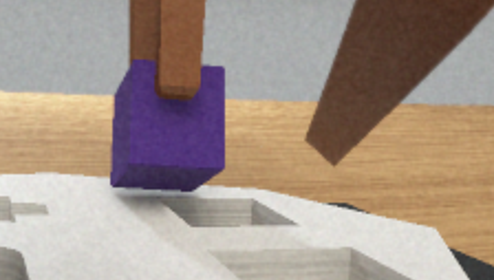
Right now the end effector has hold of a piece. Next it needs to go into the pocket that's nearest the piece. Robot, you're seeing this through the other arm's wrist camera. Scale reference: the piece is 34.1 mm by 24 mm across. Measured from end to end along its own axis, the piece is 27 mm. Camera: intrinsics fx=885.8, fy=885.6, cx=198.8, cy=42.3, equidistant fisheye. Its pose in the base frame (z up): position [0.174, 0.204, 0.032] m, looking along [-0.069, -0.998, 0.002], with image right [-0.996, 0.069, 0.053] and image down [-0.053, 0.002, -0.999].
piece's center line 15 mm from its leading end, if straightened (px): (166, 123)
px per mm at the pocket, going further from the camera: 0.7
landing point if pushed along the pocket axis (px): (162, 203)
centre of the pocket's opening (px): (224, 211)
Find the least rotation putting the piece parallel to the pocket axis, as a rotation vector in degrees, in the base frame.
[-19, -1, 0]
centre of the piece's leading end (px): (164, 179)
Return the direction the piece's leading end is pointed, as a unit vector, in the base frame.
[-0.01, 0.33, -0.95]
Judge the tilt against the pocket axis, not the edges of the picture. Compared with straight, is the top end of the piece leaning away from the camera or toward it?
Away
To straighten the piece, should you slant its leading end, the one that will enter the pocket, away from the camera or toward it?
away
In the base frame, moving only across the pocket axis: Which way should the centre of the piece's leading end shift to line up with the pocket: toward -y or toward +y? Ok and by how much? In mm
Can't tell exactly from this view: somewhere between 6.0 mm +y and 17.0 mm +y. I'd look again from closer, or from another side.
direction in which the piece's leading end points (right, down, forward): [-0.01, 0.95, -0.33]
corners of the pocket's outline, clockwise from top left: (156, 197), (252, 198), (301, 225), (190, 226)
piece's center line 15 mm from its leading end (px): (165, 124)
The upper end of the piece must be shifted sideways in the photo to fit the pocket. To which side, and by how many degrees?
Right, 2°
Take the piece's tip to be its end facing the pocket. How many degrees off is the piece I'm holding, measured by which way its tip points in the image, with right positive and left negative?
2°
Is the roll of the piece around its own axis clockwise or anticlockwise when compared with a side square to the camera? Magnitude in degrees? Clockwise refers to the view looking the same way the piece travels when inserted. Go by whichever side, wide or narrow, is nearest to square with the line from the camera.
11° anticlockwise
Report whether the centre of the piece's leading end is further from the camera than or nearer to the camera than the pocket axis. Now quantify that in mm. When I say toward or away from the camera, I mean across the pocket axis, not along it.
Hard to tell from this view: probably between 1.0 mm further and 14.0 mm further. I'd look again from closer, or from another side.
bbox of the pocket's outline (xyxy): [156, 197, 301, 226]
